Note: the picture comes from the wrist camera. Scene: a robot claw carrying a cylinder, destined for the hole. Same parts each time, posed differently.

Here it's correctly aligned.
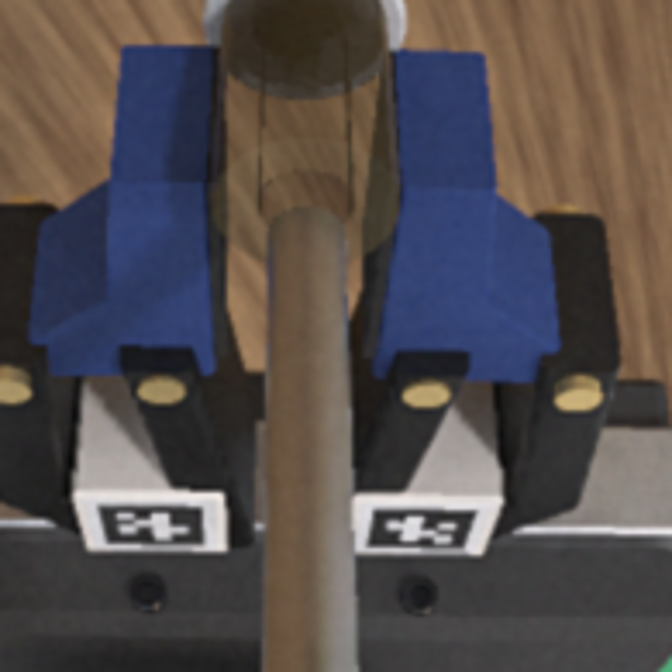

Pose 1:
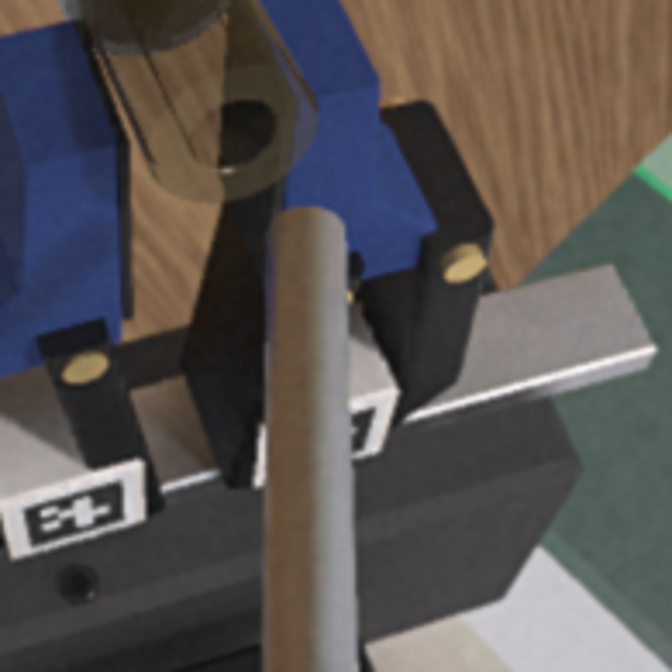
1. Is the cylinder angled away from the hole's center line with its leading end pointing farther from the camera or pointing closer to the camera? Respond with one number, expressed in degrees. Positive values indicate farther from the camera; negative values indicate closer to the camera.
7
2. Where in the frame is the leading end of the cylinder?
x=306, y=233
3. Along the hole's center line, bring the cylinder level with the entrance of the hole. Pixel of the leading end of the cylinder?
x=255, y=134
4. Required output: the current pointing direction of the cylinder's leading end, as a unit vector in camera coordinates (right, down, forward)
[0.00, -0.86, 0.51]

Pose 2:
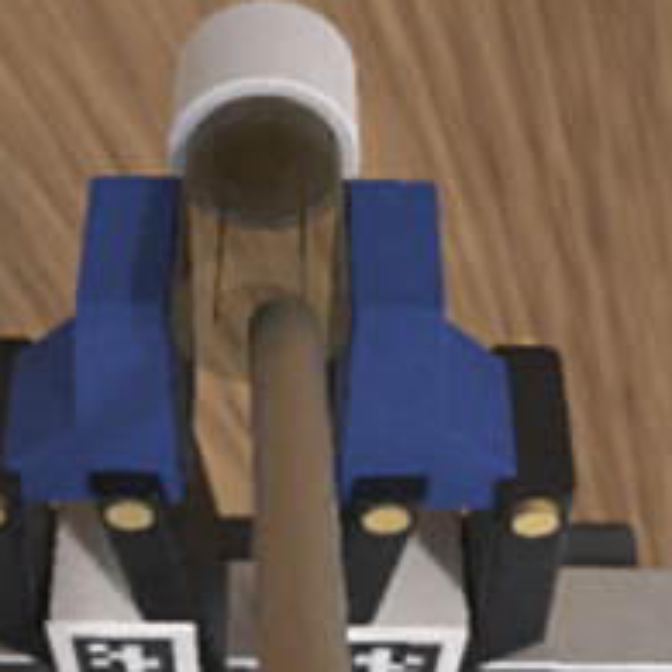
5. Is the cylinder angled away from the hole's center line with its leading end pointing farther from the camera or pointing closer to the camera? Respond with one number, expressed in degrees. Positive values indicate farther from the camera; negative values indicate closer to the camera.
6
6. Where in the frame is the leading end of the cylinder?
x=284, y=326
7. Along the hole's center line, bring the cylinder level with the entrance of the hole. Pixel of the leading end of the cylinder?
x=284, y=319
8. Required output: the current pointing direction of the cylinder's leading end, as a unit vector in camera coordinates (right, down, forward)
[-0.04, -0.71, 0.70]

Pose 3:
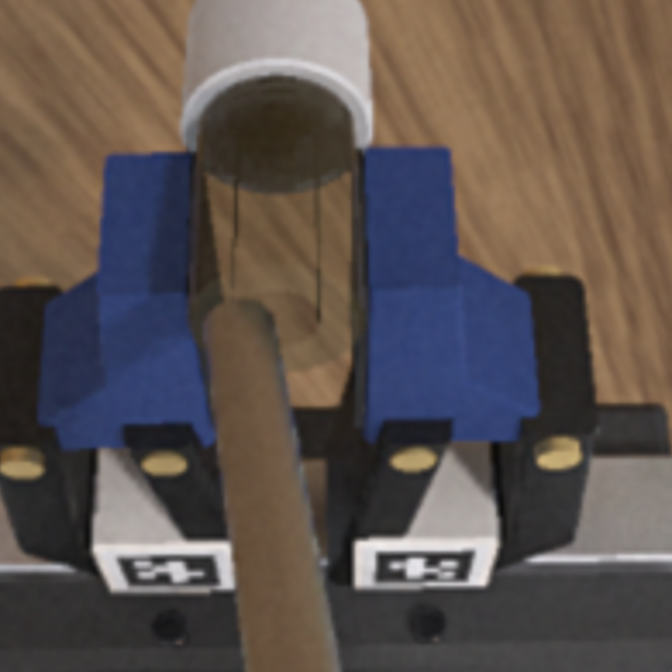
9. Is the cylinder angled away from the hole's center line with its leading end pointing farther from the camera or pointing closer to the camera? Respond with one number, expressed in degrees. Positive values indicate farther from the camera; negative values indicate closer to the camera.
16
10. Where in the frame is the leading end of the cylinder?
x=239, y=328
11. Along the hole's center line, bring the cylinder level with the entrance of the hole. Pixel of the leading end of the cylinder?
x=239, y=304
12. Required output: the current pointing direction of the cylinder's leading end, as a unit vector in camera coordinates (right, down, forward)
[-0.12, -0.71, 0.70]

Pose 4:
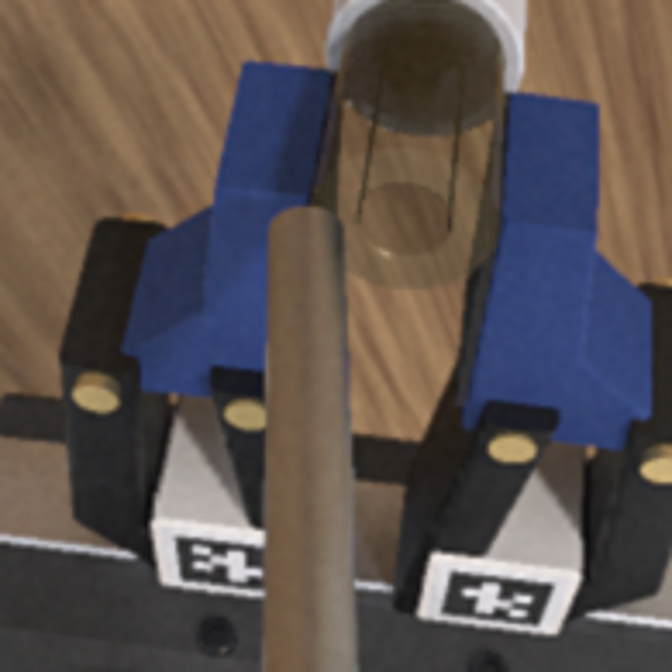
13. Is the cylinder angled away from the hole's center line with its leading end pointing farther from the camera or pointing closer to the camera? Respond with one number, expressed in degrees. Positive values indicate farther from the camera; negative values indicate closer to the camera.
-4
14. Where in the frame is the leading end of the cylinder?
x=306, y=233
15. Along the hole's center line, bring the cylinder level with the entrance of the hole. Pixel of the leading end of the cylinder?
x=311, y=206
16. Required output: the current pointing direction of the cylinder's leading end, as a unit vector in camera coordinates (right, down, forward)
[0.00, -0.86, 0.51]

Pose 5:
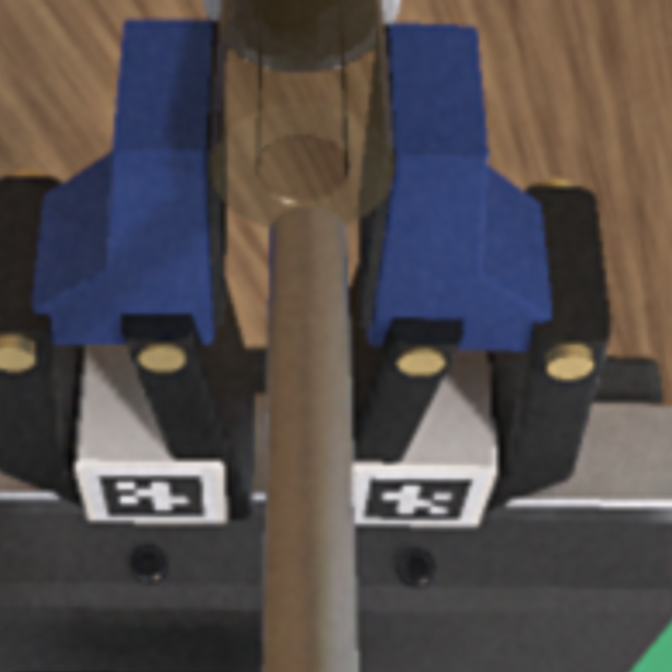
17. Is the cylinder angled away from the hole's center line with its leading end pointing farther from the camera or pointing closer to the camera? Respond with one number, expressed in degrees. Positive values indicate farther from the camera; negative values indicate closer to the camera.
0
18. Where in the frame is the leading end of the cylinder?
x=307, y=233
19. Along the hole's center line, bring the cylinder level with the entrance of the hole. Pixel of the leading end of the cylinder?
x=307, y=165
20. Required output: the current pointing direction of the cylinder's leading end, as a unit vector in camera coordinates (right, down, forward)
[0.00, -0.86, 0.51]

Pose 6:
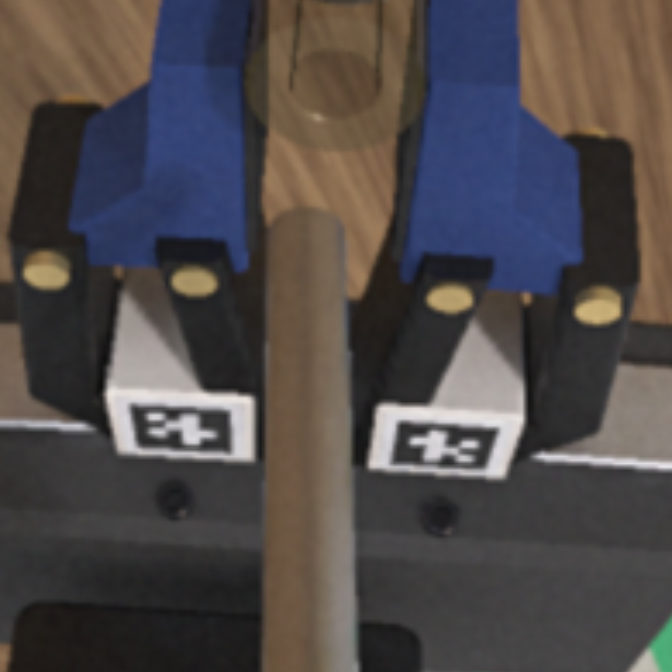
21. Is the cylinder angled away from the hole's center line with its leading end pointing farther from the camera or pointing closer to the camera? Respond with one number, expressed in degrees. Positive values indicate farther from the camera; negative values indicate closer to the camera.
0
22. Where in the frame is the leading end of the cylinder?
x=306, y=233
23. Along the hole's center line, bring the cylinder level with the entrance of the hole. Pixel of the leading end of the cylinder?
x=315, y=109
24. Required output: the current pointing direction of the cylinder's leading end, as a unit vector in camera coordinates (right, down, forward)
[0.00, -0.86, 0.51]

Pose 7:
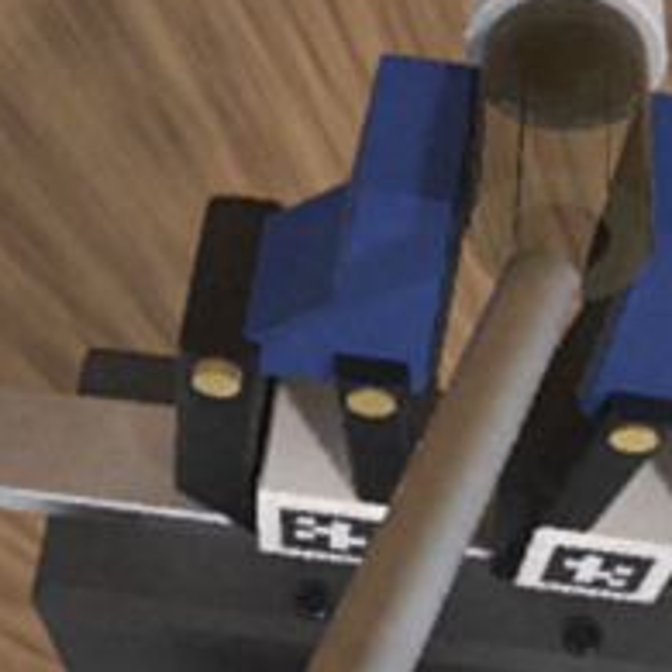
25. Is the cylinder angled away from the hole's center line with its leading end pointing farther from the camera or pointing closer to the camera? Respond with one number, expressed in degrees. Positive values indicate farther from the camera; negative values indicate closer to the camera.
3
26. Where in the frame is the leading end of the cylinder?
x=542, y=276
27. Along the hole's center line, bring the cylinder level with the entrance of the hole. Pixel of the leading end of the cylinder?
x=544, y=244
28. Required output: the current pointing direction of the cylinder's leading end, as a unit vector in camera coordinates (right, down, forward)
[0.40, -0.77, 0.49]
